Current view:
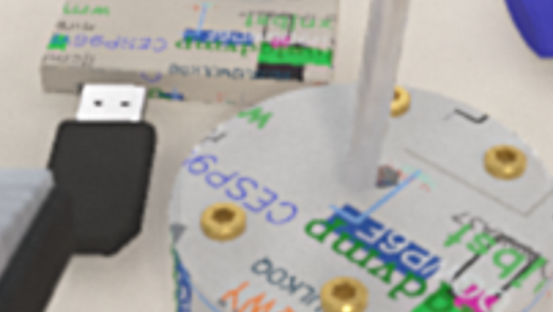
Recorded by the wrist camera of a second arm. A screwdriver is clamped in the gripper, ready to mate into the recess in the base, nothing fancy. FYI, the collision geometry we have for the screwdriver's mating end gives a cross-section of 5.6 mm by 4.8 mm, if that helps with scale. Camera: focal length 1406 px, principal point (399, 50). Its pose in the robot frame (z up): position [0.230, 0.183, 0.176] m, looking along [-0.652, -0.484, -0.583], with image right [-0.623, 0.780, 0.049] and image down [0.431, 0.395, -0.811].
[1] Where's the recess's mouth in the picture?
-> (382, 176)

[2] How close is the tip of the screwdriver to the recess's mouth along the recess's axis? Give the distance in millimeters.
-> 1.9 mm

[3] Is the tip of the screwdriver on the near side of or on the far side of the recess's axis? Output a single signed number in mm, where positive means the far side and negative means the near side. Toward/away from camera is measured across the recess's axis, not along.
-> -3.3

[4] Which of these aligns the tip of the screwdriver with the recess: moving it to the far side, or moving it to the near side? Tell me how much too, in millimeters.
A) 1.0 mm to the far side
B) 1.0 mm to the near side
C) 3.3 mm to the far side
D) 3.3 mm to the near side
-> C

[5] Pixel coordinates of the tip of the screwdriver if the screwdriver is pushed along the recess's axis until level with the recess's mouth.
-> (359, 189)

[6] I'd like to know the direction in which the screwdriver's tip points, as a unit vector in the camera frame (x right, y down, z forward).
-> [-0.14, 0.76, 0.64]

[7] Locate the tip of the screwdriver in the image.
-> (360, 180)

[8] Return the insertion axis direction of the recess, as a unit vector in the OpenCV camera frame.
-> [-0.05, 0.81, 0.58]

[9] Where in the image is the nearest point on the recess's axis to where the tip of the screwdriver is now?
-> (383, 167)

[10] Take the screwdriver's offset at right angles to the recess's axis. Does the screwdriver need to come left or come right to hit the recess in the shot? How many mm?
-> Right, 3.5 mm

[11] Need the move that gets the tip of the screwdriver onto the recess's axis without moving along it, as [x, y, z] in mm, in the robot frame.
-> [-4.7, 0.8, 0.0]

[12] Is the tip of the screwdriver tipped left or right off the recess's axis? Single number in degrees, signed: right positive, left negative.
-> -5

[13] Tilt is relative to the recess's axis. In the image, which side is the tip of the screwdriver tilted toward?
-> Left

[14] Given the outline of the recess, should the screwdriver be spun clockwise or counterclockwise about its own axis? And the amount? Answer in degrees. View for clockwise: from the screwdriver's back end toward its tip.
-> Unclear from this view: probably between 13° clockwise and 15° counterclockwise. A closer look or another angle would help.

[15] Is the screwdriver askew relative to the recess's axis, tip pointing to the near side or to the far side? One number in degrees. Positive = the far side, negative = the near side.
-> 4

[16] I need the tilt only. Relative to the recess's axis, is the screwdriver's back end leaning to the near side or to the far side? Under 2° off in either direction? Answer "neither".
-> near side

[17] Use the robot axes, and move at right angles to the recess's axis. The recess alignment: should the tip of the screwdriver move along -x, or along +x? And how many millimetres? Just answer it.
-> -x, 4.7 mm

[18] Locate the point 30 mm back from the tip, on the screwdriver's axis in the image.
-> (385, 31)

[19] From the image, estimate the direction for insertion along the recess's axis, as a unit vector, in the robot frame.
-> [0.00, 0.00, -1.00]

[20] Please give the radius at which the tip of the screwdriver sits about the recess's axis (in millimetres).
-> 4.8 mm
